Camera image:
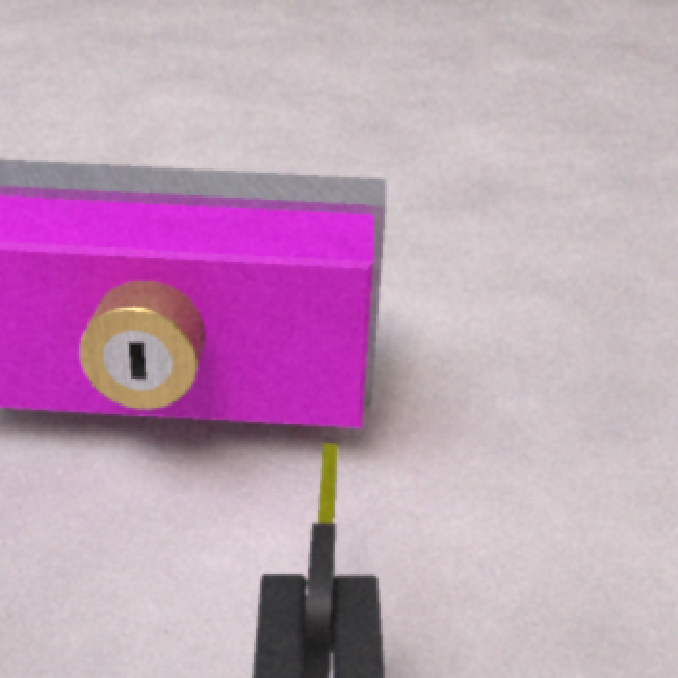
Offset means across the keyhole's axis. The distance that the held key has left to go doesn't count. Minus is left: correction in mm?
-39 mm
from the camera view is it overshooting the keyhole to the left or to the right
to the right
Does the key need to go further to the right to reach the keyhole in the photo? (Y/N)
N
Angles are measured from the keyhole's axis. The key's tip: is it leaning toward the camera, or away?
toward
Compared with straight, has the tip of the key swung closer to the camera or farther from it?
closer
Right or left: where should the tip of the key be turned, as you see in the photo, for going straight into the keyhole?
right
